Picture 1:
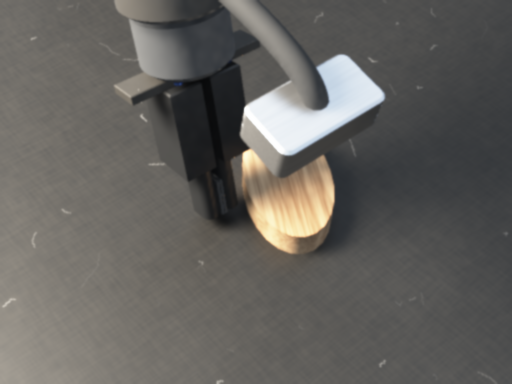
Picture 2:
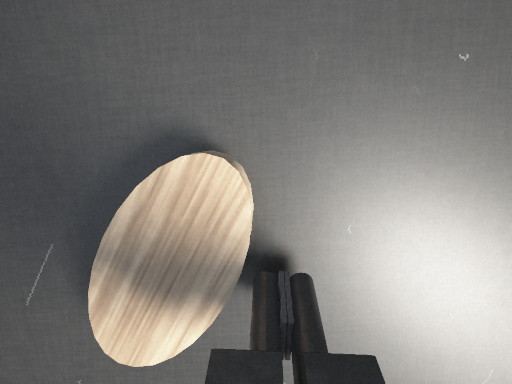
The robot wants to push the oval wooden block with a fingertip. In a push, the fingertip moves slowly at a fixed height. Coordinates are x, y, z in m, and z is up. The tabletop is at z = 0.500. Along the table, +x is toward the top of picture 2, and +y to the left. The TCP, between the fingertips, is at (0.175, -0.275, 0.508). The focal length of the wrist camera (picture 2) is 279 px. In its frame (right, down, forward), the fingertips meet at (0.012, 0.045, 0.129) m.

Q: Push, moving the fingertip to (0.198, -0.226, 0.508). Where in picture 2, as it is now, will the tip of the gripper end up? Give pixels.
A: (174, 242)

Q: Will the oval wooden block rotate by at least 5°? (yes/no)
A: yes

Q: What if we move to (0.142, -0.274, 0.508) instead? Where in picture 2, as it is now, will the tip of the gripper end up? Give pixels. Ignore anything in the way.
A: (278, 351)

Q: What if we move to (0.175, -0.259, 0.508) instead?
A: (247, 288)

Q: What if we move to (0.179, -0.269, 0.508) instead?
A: (270, 280)

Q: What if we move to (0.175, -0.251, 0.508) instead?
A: (230, 287)

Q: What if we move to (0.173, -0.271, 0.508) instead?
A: (273, 293)
